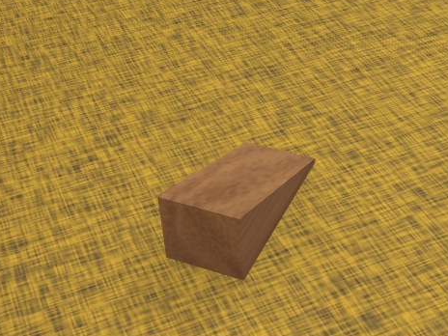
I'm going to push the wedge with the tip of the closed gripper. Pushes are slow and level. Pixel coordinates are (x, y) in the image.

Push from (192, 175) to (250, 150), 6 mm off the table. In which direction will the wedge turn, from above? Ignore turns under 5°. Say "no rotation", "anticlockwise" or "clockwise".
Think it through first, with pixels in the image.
In the image, it goes mostly right.
The center of mass is at (233, 203). Projected to the push's height, it's at (233, 215).
The push's line passes above the center of mass.
Pushing right, above the center of mass, turns it clockwise.
Answer: clockwise
